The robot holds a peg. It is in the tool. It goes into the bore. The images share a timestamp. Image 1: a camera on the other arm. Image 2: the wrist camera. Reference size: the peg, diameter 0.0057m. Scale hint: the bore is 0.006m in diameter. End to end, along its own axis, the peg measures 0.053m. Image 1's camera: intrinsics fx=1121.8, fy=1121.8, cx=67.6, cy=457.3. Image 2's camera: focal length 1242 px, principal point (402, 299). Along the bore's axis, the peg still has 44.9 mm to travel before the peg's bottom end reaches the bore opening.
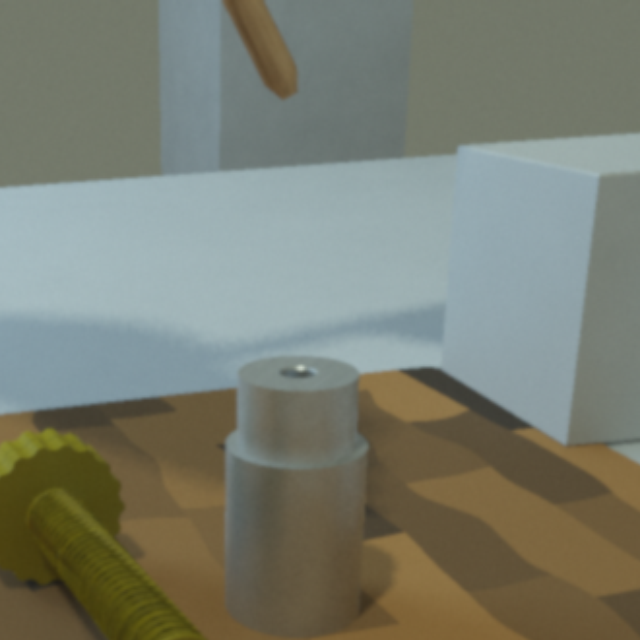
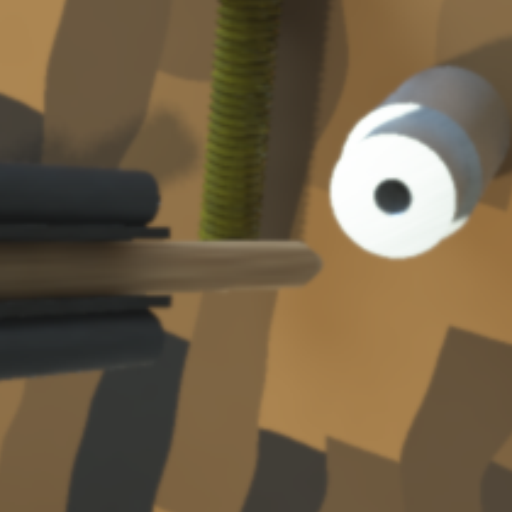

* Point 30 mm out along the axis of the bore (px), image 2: (341, 260)
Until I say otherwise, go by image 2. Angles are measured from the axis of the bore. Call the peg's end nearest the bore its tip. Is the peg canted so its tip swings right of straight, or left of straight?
Right
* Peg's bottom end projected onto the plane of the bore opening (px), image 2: (397, 167)
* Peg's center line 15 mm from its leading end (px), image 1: (247, 9)
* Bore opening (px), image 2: (392, 197)
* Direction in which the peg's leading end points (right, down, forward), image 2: [0.57, -0.04, 0.82]
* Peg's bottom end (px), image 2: (314, 264)
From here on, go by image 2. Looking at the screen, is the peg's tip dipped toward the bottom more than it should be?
Yes
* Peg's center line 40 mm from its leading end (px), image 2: (61, 269)
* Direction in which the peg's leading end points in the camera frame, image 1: [0.50, 0.83, 0.24]
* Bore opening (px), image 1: (298, 372)
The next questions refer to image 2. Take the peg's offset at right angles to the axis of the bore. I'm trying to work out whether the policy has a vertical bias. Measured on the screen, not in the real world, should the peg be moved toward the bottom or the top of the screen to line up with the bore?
Bottom
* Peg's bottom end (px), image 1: (290, 95)
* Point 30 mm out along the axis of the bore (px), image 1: (303, 194)
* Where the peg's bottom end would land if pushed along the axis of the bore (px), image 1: (284, 364)
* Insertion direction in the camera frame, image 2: [0.23, -0.37, 0.90]
